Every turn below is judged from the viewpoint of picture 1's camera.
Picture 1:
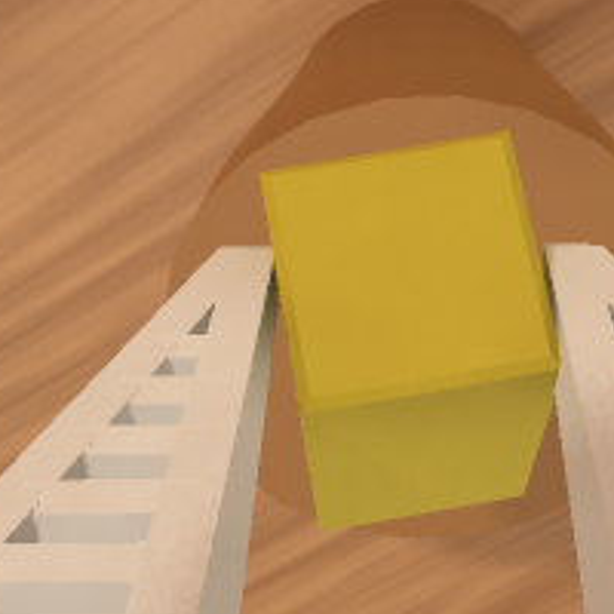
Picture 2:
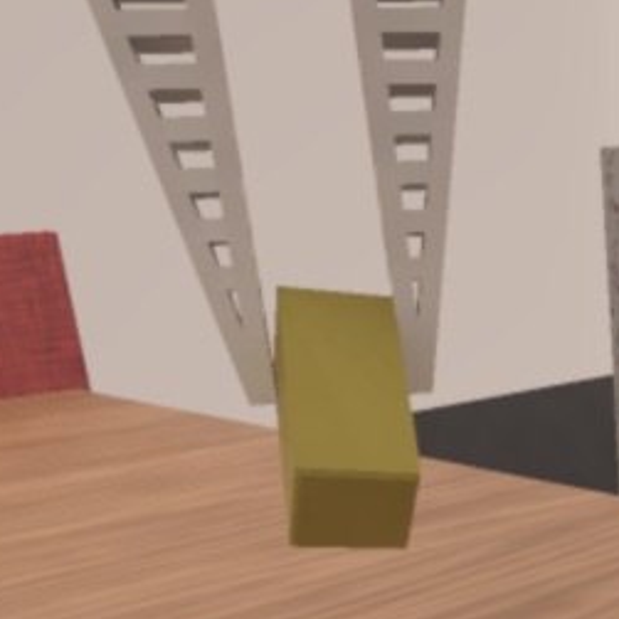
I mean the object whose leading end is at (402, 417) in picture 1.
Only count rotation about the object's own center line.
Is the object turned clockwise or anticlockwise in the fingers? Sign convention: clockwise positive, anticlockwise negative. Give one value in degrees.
-10
